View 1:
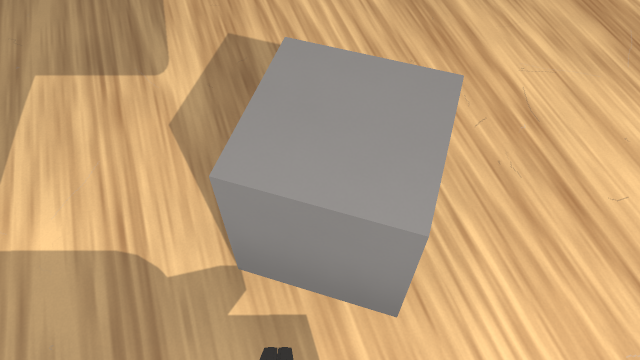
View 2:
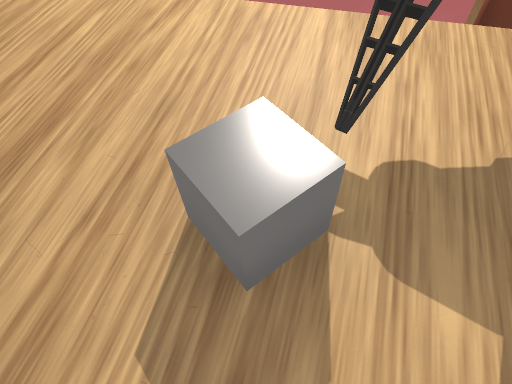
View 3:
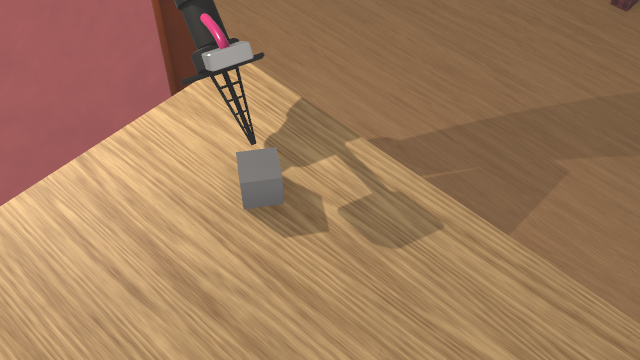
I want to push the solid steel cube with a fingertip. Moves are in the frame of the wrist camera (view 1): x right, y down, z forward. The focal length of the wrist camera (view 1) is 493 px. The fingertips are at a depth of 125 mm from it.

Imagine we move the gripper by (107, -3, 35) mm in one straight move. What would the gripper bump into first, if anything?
Nothing

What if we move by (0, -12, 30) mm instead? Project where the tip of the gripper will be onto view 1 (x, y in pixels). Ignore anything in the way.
(286, 285)

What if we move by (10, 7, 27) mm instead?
(316, 349)
